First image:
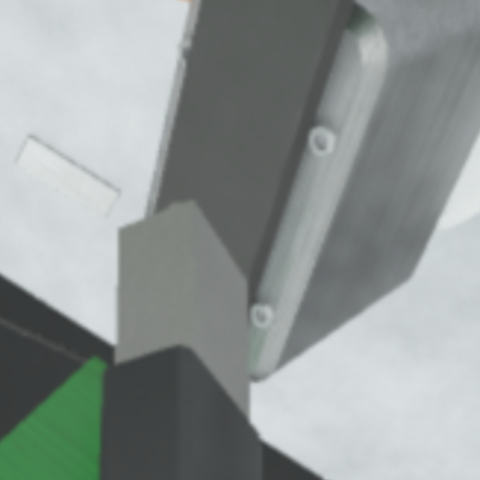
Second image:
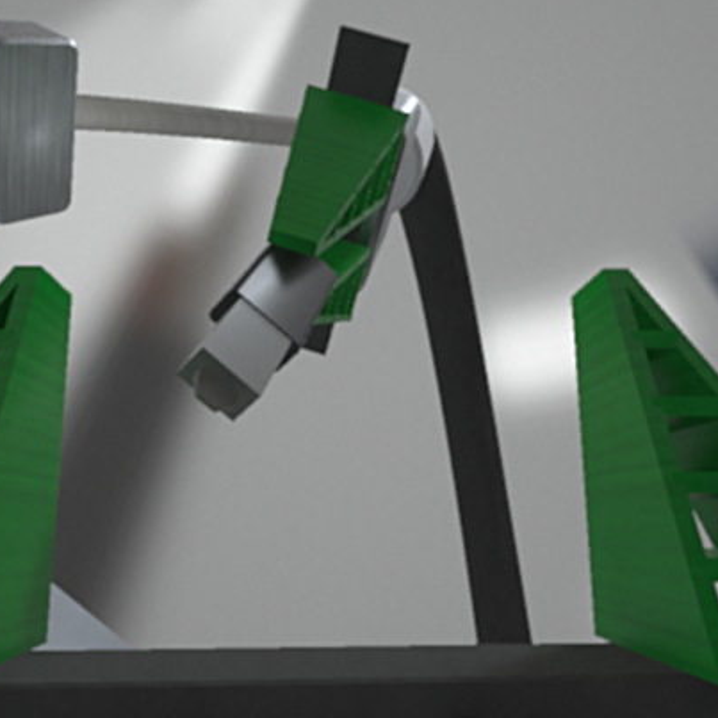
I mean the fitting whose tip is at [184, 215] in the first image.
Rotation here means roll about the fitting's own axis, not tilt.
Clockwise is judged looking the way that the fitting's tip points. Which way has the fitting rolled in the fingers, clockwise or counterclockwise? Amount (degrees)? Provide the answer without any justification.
28 deg counterclockwise
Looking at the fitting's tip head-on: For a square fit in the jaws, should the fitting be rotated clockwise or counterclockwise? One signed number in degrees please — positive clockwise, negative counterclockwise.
-28
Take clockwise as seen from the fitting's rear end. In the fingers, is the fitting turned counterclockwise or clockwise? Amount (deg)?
28 deg counterclockwise
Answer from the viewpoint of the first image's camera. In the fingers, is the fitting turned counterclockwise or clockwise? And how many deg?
28 deg counterclockwise
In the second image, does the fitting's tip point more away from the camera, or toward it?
Toward
